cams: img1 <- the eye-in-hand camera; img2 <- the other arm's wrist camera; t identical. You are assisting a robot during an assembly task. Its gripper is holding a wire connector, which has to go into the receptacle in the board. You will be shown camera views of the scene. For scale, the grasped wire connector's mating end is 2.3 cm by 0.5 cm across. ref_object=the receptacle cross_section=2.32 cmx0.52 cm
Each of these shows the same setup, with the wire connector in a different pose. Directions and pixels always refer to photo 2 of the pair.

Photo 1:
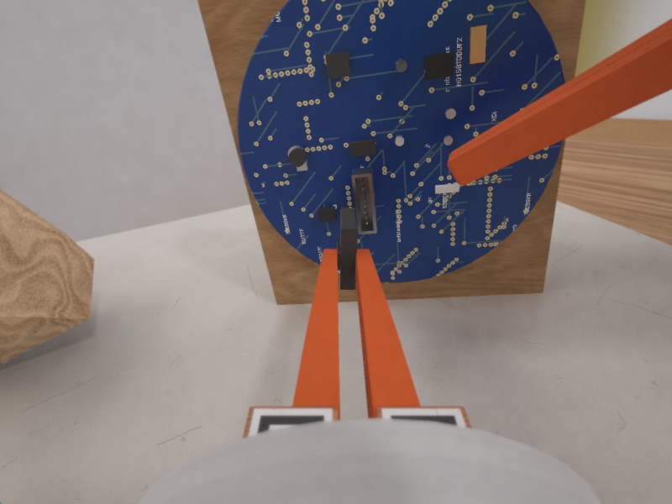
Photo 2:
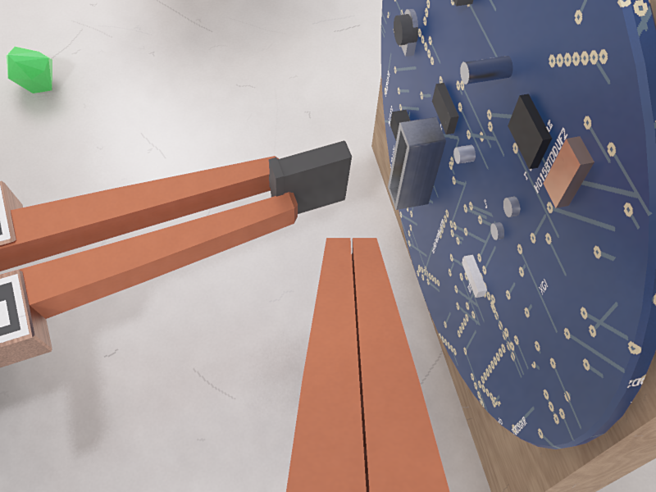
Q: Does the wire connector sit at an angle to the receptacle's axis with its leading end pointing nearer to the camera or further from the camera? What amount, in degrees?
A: Further, 2°
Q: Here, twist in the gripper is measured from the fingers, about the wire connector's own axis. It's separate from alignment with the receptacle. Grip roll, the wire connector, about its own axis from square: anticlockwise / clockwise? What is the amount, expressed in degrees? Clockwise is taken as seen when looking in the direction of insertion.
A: 0°
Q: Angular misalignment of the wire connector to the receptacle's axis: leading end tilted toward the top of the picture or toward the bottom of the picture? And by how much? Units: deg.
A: Up, 6°
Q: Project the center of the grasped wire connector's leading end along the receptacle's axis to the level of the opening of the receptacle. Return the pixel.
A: [386, 164]
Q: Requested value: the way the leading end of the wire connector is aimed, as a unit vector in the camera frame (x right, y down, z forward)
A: [0.94, -0.29, 0.17]

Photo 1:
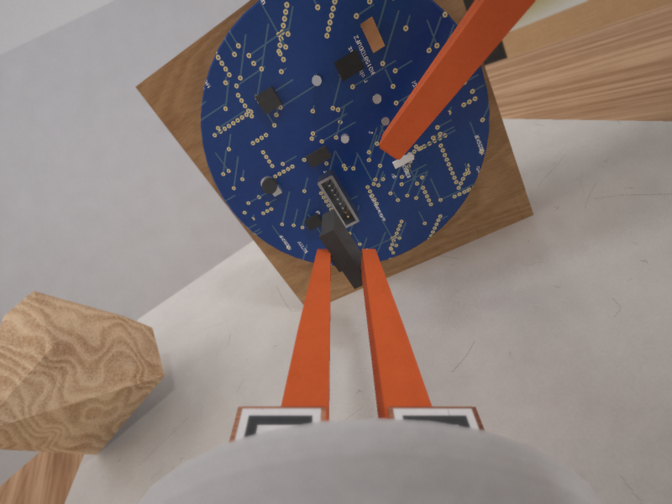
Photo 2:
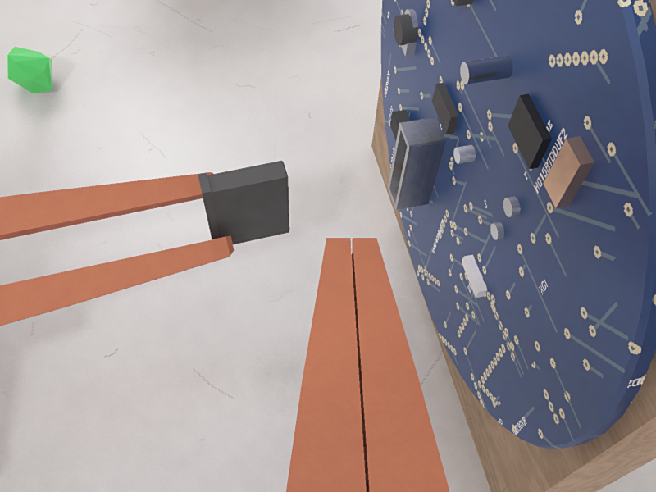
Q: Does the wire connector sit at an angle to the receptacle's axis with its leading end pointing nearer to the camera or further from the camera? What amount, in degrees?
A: Further, 2°
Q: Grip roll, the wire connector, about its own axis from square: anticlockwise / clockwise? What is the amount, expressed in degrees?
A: Anticlockwise, 30°
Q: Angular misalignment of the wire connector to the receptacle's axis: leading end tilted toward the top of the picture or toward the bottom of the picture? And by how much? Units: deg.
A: Up, 2°
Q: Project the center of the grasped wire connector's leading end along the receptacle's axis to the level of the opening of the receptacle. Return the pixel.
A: [398, 178]
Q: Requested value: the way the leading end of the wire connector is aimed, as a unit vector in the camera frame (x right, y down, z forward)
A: [0.96, -0.22, 0.17]

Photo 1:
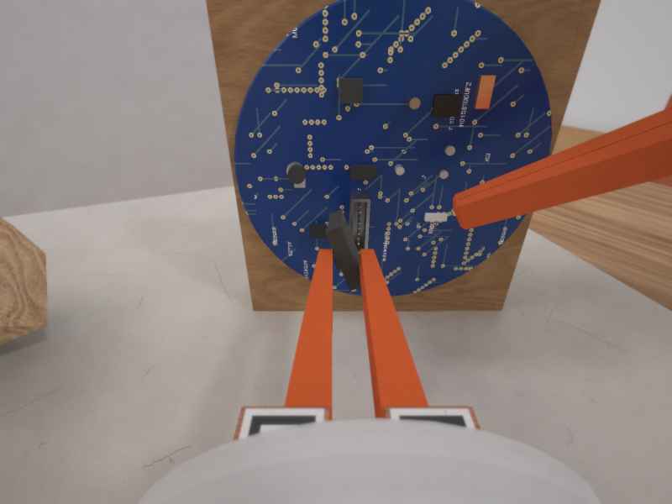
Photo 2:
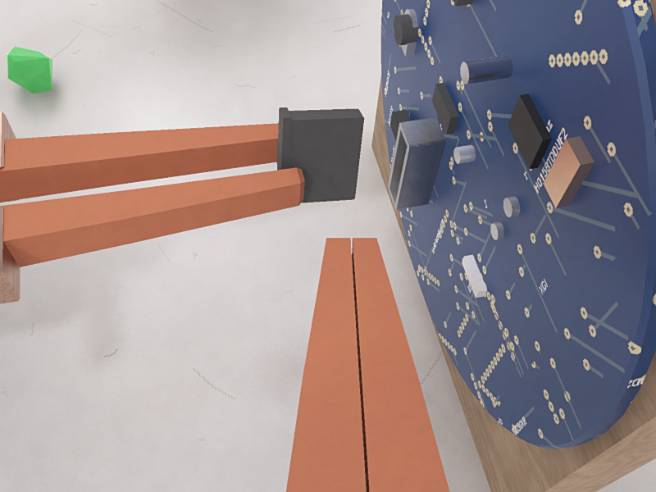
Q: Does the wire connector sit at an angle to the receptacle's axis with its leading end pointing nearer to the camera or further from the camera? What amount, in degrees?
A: Further, 4°
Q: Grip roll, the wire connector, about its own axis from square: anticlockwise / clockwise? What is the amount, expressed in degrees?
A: Anticlockwise, 21°
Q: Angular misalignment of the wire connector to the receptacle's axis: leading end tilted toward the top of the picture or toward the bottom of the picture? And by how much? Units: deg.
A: Down, 6°
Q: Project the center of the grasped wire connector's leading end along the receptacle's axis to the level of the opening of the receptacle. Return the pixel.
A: [391, 149]
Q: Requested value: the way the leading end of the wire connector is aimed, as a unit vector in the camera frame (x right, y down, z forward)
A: [0.97, -0.08, 0.23]

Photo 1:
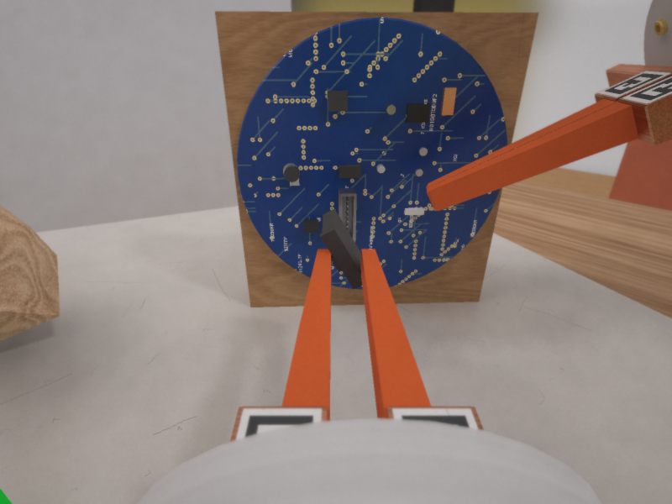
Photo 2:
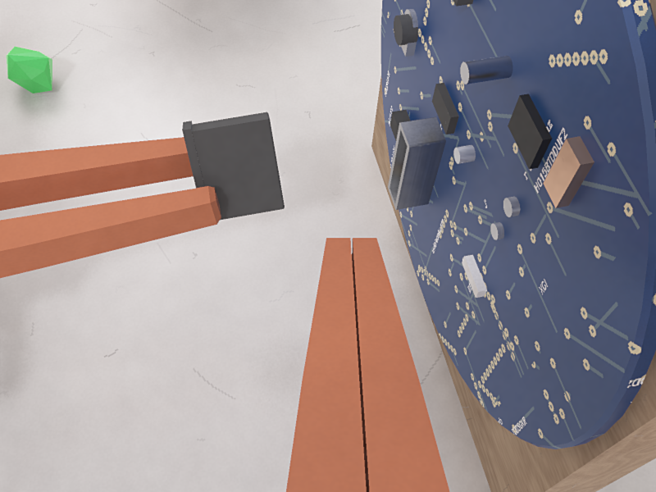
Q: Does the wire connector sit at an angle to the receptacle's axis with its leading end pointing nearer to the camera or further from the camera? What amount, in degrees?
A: Nearer, 4°
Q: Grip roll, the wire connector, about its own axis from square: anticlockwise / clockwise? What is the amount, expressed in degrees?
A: Anticlockwise, 29°
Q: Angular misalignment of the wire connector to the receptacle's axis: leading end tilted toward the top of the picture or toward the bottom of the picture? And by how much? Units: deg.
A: 0°
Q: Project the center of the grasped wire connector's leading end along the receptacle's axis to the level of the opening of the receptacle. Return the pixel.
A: [395, 141]
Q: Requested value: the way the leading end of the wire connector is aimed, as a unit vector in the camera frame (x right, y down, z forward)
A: [0.98, -0.18, 0.07]

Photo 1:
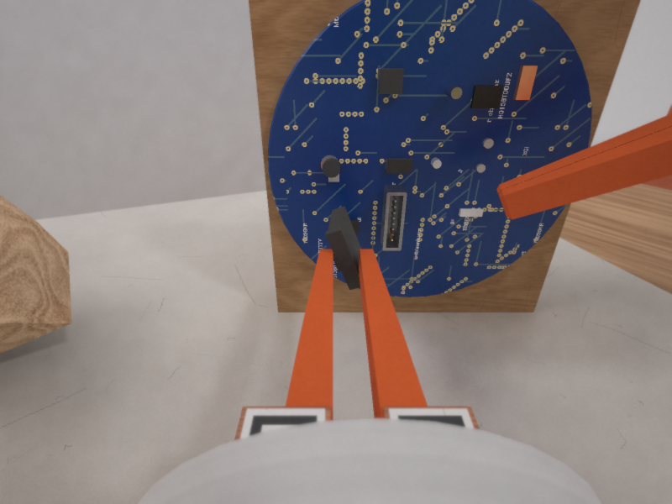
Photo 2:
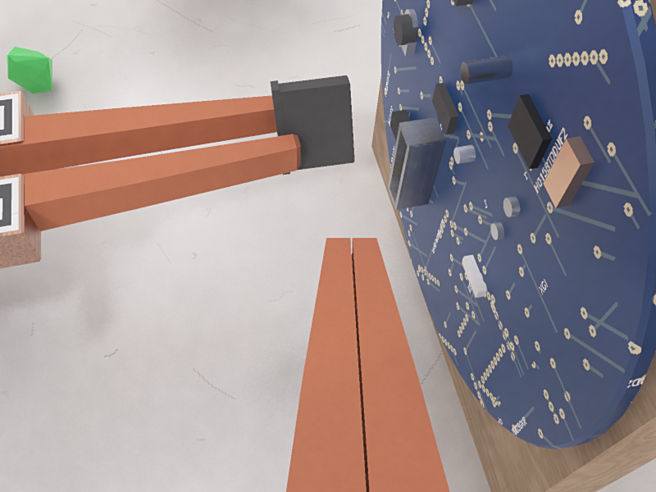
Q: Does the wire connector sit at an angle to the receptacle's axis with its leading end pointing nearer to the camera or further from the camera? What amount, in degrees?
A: Nearer, 6°
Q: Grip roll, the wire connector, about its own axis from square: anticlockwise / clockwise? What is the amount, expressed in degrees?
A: Anticlockwise, 21°
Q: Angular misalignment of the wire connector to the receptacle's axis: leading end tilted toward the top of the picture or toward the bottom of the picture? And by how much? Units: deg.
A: Down, 2°
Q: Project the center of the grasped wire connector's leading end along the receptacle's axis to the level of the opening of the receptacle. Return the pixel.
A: [377, 116]
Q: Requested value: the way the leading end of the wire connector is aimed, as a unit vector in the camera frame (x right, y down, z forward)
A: [0.99, -0.13, 0.05]
